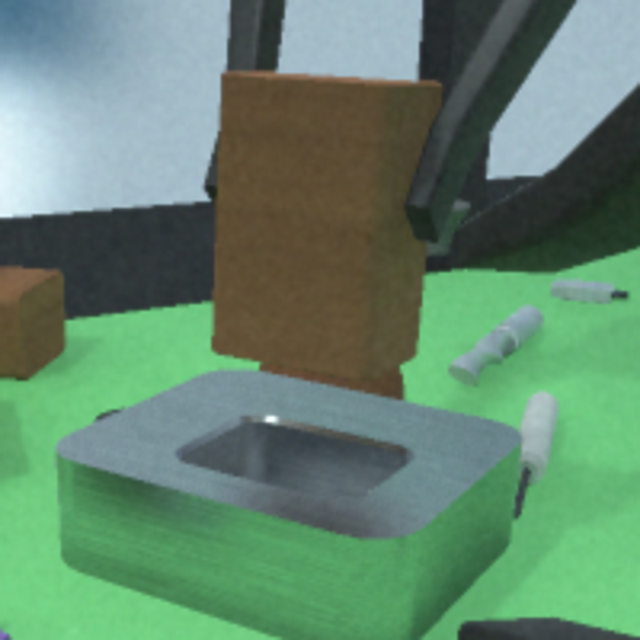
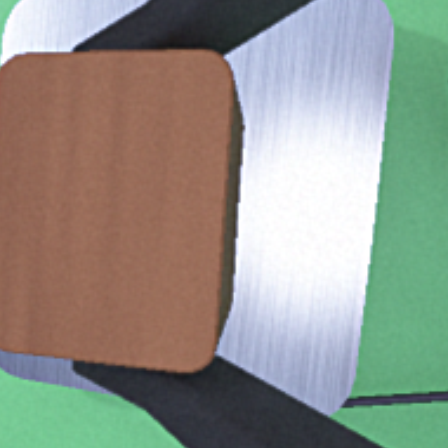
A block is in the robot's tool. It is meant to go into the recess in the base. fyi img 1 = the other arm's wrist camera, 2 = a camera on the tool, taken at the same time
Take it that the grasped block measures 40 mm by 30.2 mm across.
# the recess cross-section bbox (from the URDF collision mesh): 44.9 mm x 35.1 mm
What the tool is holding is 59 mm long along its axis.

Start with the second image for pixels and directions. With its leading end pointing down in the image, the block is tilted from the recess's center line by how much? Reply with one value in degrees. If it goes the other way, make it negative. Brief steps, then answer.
Leading end at (155, 210)
50 mm back along its center line: (112, 208)
If it were straight, that would be at (94, 208)
The difference has a component of 0.2 px down in the image
At about 7.21 px/mm, that's 0.2 / 7.21 = 0.0 mm
Its tail end leans asin(0.0 / 50) = 0° that way
=> 0
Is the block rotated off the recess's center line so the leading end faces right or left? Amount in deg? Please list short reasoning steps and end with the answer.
Leading end at (155, 210)
50 mm back along its center line: (112, 208)
If it were straight, that would be at (94, 208)
The difference has a component of 18.4 px right
At about 7.19 px/mm, that's 18.4 / 7.19 = 2.6 mm
Its tail end leans asin(2.6 / 50) = 3° that way, so its leading end points left
=> 3 degrees left
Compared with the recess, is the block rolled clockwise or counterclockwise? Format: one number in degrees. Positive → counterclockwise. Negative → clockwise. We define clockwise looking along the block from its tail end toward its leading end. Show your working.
Across its leading end, its midline runs from (149, 313) to (161, 105)
Matched to the recess, that would run from (144, 313) to (165, 105)
So it's rolled about 2° counterclockwise
=> 2
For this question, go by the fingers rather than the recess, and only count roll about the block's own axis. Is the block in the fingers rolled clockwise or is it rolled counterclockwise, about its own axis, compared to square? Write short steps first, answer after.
Across its leading end, its midline runs from (149, 313) to (161, 105)
Square in the fingers, that would run from (155, 314) to (155, 105)
So it's rolled about 4° clockwise
=> Clockwise
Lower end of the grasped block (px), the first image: (314, 353)
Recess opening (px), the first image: (295, 453)
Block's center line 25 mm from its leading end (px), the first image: (322, 243)
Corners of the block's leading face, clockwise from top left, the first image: (204, 352), (269, 328), (421, 355), (368, 383)
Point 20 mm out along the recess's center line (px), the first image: (298, 369)
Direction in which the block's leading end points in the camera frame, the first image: [-0.05, 0.94, 0.35]
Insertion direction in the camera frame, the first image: [-0.02, 0.92, 0.39]
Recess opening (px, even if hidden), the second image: (125, 212)
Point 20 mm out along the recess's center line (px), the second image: (105, 212)
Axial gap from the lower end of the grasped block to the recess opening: 20.9 mm
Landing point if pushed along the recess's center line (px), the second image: (172, 210)
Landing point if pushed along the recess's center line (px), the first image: (311, 440)
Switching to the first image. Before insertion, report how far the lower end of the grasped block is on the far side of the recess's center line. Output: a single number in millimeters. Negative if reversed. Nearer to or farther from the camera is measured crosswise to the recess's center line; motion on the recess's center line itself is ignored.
9.2
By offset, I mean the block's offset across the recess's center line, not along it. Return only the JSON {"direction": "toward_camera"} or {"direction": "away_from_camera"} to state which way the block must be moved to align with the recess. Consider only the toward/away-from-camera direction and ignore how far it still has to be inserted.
{"direction": "toward_camera"}
